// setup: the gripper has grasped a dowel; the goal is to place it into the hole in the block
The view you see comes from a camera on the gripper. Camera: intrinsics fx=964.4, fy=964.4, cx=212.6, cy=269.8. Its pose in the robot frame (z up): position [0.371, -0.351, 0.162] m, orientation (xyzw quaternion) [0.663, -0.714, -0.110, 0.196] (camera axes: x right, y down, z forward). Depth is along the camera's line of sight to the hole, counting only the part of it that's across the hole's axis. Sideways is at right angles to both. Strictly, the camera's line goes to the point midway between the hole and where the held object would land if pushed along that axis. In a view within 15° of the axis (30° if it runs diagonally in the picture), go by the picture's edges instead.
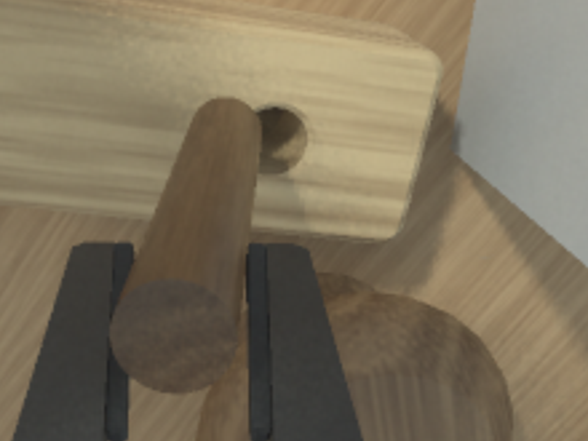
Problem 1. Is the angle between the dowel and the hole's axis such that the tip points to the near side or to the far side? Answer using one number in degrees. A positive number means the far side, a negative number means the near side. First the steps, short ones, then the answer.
Tip at (225, 132)
50 mm back along its center line: (198, 240)
If it were straight, that would be at (287, 254)
The difference has a component of 52.7 px to the near side
At about 7.67 px/mm, that's 52.7 / 7.67 = 6.9 mm
Its rear end leans asin(6.9 / 50) = 8° that way, so its tip points to the far side
So: +8

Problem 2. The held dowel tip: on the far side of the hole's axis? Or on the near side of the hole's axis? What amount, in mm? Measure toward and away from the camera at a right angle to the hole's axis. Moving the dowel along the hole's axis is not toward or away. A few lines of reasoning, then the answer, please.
Tip at (225, 132), hole at (274, 143)
Gap along the axis ≈ 7.6 mm
Pushed straight in, it lands at (219, 120)
Its miss has a component of 48.1 px to the near side
Scale that way ≈ 5.46 px/mm
Offset = 48.1 / 5.46 = 8.8 mm
So: 8.8 mm to the near side

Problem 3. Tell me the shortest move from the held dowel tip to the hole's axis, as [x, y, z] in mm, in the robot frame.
[-5.0, -9.5, 0.0]

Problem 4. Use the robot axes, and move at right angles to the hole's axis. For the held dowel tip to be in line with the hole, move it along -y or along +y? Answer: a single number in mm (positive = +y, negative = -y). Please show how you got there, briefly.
Move right ≈ 6.2 mm, along [0.45, -0.89, 0.00]
Move to the far side ≈ 8.8 mm, along [-0.89, -0.45, 0.00]
y: 6.2 × -0.89 + 8.8 × -0.45 = -9.5 mm
So: -9.5

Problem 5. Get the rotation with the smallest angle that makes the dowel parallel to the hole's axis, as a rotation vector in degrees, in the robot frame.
[12, -3, 0]

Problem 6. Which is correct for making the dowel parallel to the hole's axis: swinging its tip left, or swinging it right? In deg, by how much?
9° left

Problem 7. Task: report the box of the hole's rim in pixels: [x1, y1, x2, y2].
[239, 109, 308, 177]

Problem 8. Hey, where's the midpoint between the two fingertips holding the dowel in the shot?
(190, 249)

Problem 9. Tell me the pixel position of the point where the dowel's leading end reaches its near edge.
(208, 101)

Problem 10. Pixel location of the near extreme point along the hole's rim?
(257, 114)

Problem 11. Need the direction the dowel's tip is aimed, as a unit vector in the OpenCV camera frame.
[0.08, -0.38, 0.92]

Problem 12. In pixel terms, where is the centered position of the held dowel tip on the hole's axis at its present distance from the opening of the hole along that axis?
(282, 157)
